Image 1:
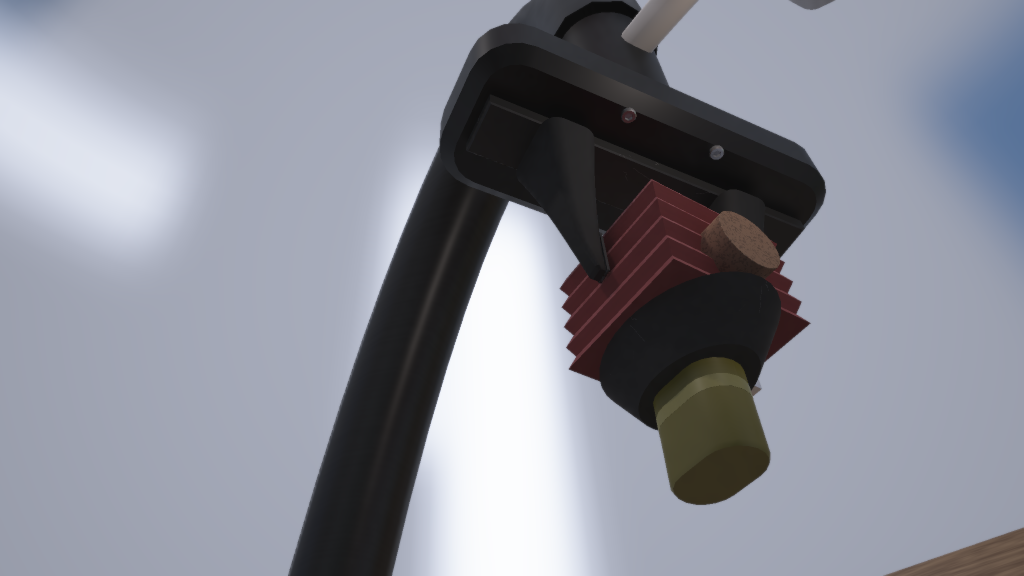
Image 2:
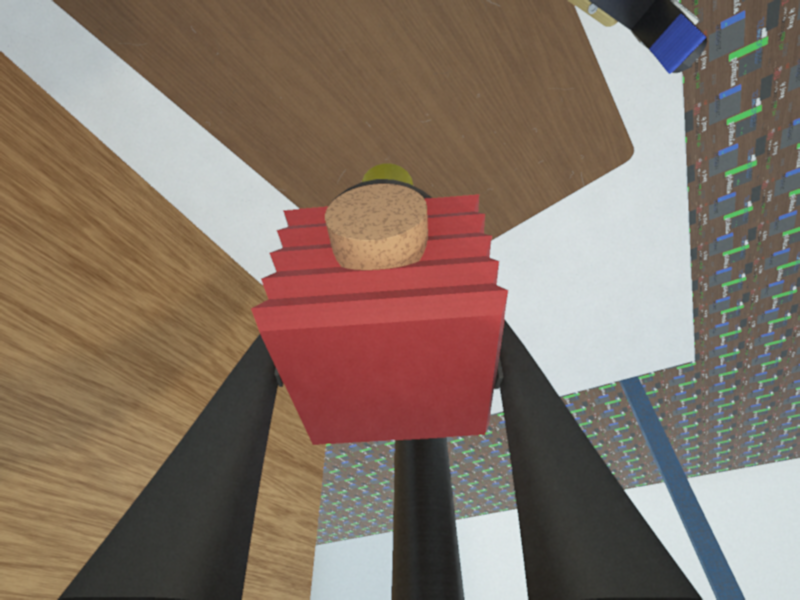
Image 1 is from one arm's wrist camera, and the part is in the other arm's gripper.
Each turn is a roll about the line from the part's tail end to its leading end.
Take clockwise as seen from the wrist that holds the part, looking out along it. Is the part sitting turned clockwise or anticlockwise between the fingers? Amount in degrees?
6° anticlockwise
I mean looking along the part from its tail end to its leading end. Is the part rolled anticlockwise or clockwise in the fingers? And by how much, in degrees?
6° anticlockwise
